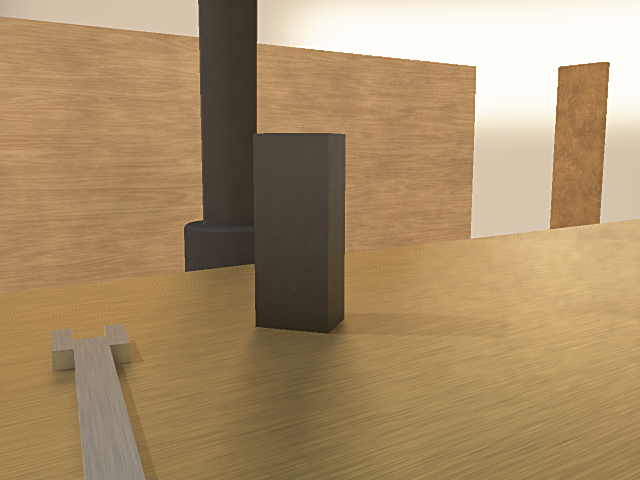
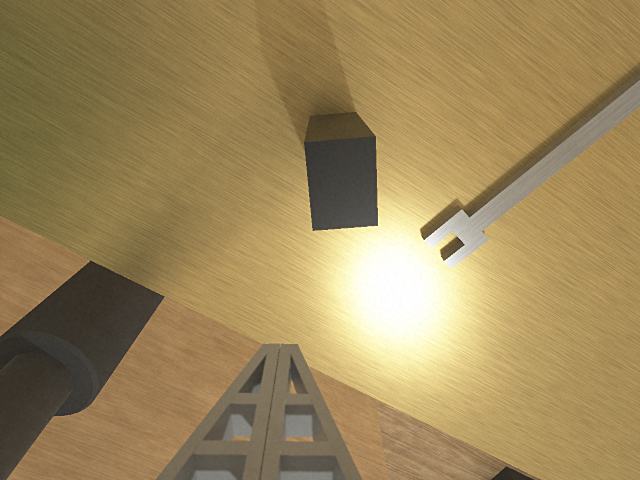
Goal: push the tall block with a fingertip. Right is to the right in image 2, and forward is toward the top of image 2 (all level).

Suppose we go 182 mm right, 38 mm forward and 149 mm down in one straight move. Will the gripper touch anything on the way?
No.
